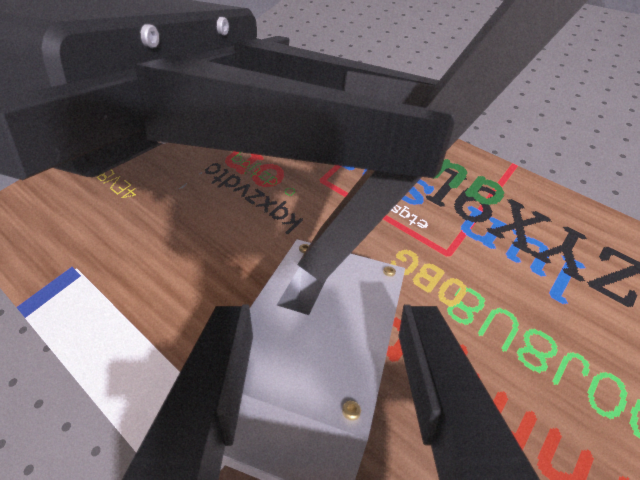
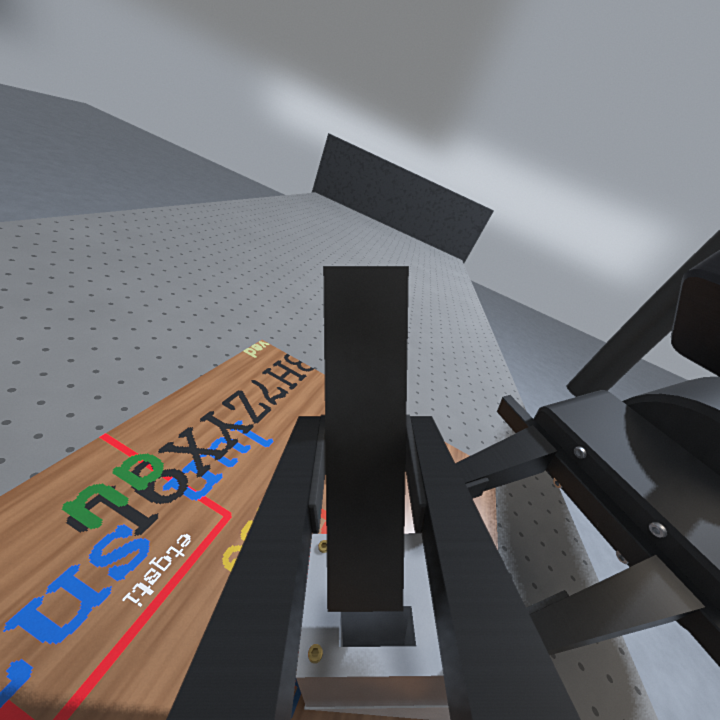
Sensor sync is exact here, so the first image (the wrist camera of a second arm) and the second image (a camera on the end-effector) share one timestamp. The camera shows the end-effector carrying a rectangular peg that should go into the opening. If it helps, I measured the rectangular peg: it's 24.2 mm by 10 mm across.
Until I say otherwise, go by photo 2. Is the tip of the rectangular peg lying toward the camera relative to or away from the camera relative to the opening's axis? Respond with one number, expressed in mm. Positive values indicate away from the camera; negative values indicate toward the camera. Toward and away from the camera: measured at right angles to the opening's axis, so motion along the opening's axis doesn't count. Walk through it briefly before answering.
Photo 2: tip at [365, 598], opening at [376, 625]
Photo 1: tip at [321, 253], opening at [305, 286]
Let g be the gap along the axis, d the offset away from photo 2's camera, and s the offset to the right in photo 2
s ≈ -4.4 mm
In photo 2 it looks 6.4 mm out along the axis: 0.31 g + 0.95 d + 0.05 s = 6.4
In photo 1 it looks 11.6 mm out along the axis: 0.75 g - 0.24 d - 0.62 s = 11.6
Solving: g = 12.7 mm, d = 2.8 mm
=> +2.8
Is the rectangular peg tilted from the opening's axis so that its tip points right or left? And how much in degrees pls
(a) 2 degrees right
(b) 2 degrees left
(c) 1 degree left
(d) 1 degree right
a
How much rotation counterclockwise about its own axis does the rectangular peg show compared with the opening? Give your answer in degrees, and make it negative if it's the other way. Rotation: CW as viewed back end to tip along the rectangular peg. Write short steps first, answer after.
Across its tip, its midline runs from [328, 598] to [401, 598]
Matched to the opening, that would run from [328, 598] to [401, 598]
So it's rolled about 0°
=> 0
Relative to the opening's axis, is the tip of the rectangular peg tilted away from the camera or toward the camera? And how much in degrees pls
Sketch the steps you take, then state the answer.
If it were straight, the rectangular peg would be seen about 21° from end-on
It's seen about 48° from end-on
Its back end leans 48 - 21 = 27° away from the camera, so its tip points toward the camera
=> toward, 27 degrees
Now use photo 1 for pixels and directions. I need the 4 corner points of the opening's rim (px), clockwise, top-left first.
[302, 261], [331, 269], [309, 315], [276, 305]
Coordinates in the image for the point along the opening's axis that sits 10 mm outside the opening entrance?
[307, 263]
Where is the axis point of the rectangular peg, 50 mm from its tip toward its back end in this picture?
[419, 139]
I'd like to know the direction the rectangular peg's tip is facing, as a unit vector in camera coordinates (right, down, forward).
[-0.51, 0.62, 0.59]
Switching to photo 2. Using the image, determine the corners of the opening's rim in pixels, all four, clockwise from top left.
[340, 606], [411, 605], [416, 646], [338, 647]
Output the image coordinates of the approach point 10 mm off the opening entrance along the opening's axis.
[377, 613]
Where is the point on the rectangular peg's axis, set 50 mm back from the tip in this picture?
[365, 454]
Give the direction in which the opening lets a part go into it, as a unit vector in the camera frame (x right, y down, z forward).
[0.00, 0.84, 0.55]
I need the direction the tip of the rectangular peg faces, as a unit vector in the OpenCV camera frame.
[0.00, 0.99, 0.11]
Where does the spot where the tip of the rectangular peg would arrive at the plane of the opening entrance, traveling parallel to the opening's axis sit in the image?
[364, 614]
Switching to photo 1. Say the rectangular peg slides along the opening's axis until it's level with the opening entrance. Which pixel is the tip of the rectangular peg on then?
[317, 281]
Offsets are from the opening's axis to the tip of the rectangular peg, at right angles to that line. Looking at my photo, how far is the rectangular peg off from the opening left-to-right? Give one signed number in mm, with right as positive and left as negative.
+4.2 mm
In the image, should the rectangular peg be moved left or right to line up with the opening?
Left
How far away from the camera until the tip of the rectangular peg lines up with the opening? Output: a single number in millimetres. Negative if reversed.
-3.2
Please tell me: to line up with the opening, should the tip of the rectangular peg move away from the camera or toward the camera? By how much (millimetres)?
toward, 3.2 mm
